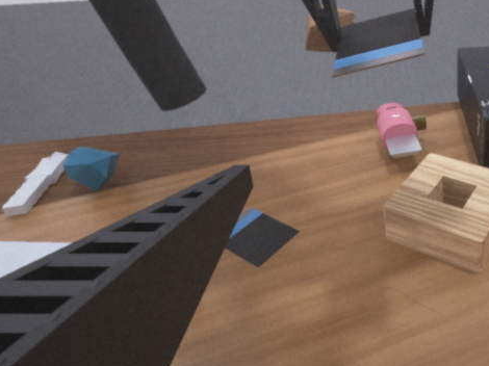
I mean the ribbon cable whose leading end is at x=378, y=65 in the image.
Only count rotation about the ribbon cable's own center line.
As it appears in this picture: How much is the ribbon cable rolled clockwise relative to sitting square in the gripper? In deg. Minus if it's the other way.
-4.2
